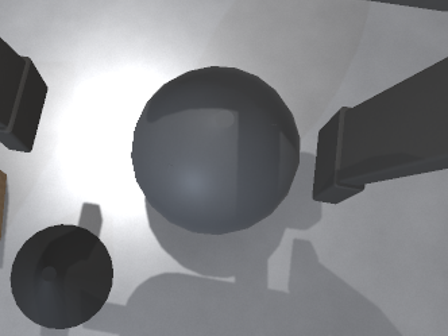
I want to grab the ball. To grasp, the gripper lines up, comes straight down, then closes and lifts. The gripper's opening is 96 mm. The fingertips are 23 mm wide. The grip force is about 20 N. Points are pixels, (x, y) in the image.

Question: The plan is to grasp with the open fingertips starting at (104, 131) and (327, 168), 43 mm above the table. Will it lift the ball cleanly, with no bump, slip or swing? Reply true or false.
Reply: true
